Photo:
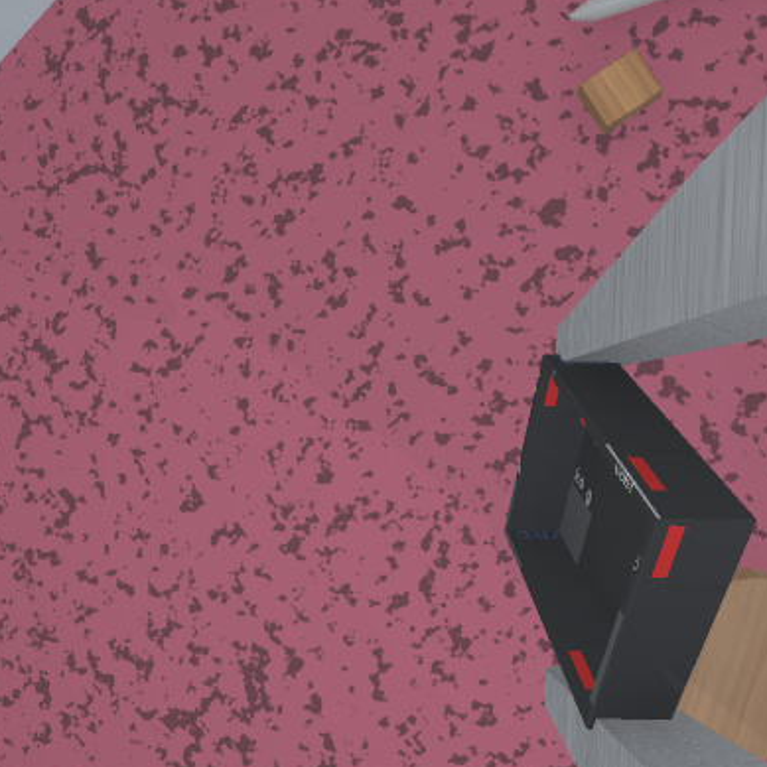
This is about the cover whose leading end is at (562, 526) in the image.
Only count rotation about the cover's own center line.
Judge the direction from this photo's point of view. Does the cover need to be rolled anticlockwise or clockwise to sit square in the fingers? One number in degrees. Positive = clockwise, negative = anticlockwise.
-30
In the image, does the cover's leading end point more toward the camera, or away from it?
Toward
